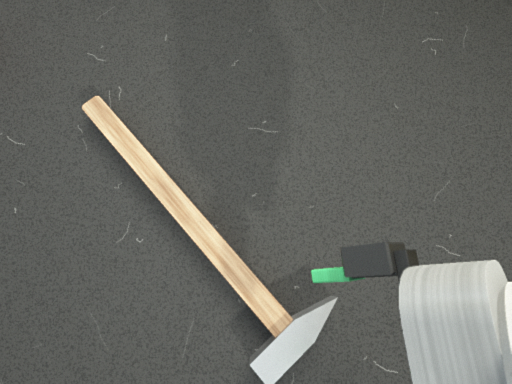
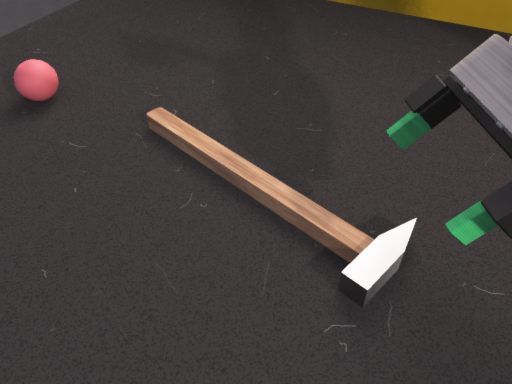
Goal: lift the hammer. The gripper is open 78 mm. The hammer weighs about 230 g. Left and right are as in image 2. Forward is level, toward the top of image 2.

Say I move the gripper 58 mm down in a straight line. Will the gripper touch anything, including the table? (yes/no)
no
